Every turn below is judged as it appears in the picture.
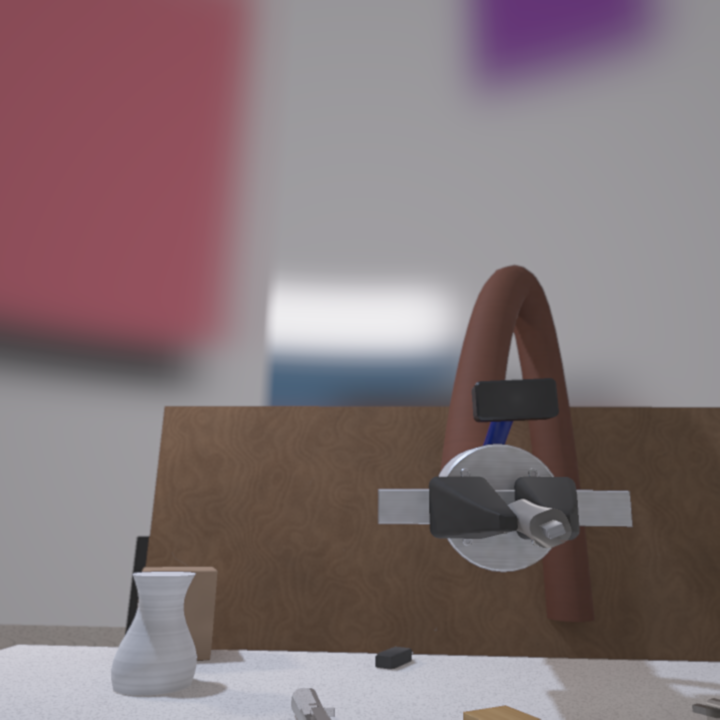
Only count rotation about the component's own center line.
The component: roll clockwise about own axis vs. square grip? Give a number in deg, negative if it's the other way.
-22
